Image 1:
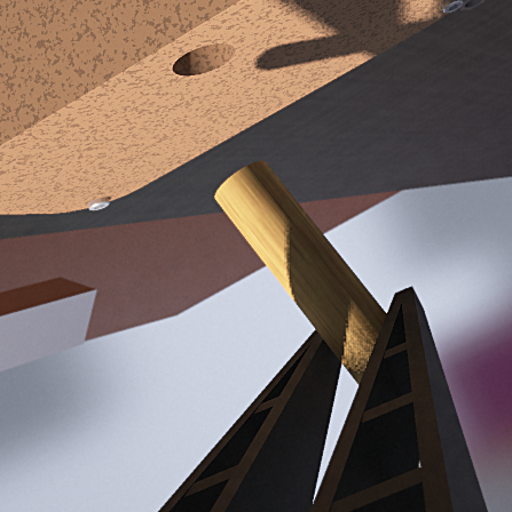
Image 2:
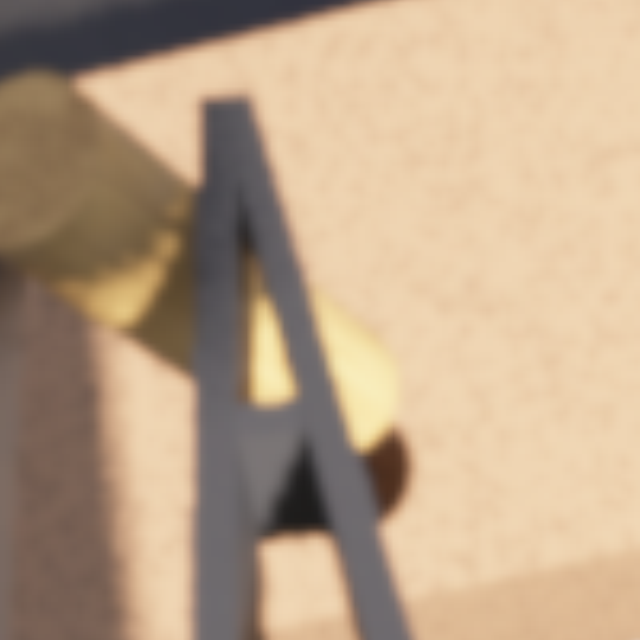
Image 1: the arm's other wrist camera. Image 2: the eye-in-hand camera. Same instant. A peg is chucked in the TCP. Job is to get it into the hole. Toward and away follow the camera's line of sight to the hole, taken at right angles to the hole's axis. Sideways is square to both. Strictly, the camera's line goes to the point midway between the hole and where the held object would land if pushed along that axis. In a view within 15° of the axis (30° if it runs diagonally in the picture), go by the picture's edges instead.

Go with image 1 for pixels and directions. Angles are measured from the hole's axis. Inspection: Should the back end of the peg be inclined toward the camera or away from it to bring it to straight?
The back end should be inclined 4.7° away from the camera.
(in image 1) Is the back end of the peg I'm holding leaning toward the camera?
Yes.
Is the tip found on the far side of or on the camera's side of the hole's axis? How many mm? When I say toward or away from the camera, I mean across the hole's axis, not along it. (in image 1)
Camera's side, 0.2 mm
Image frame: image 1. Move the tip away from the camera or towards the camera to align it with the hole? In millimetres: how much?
Away, 0.2 mm
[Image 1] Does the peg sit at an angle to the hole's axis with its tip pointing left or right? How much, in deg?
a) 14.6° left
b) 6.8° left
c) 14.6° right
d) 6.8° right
a
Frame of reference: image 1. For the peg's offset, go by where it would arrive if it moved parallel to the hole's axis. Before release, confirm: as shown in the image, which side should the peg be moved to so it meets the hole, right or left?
Right
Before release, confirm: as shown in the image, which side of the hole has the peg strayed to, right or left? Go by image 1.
Left
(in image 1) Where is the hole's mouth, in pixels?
[204, 60]
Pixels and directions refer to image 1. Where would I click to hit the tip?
[241, 180]
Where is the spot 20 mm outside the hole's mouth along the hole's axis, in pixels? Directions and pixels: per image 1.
[252, 177]
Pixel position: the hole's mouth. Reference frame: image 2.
[346, 470]
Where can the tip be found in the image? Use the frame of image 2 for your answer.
[331, 389]
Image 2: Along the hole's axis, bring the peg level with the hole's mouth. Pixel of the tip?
[368, 478]
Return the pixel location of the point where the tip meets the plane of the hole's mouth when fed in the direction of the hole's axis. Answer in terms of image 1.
[193, 63]
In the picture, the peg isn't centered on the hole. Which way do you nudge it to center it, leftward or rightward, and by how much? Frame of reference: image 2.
Leftward, 1.2 mm
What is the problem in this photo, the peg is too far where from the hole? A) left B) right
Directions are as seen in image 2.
B
